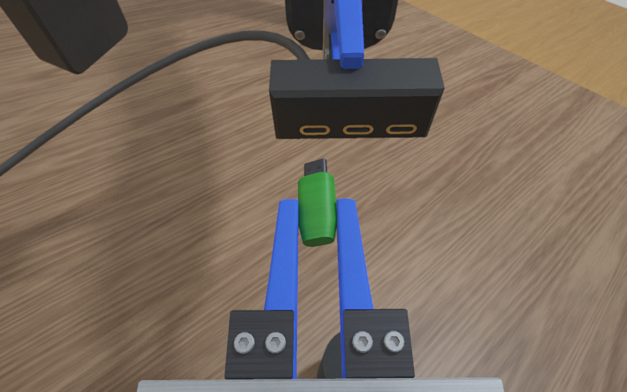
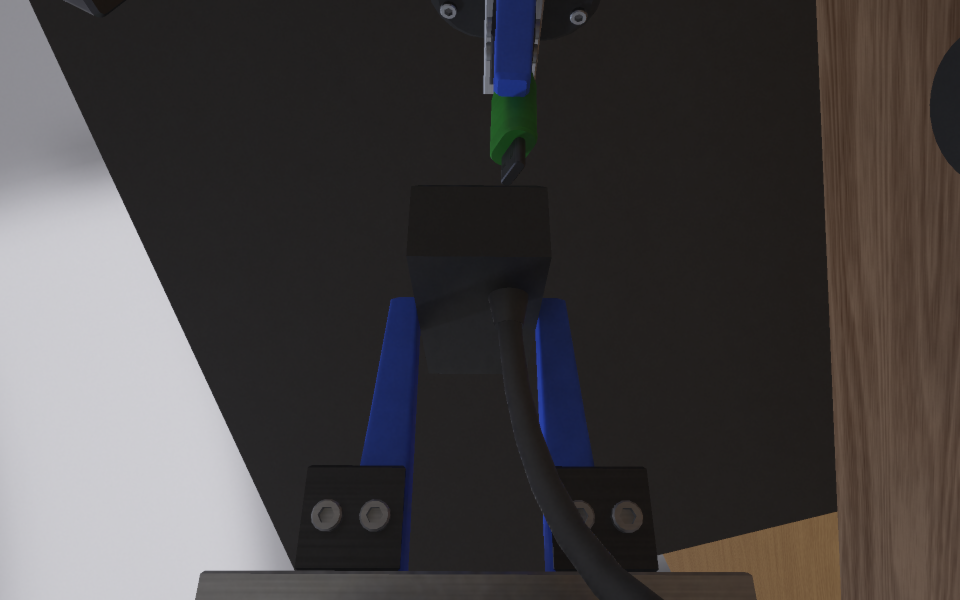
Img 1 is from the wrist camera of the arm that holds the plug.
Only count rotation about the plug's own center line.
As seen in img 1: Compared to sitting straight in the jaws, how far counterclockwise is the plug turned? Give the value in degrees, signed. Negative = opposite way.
23
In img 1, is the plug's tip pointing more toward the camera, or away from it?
Away
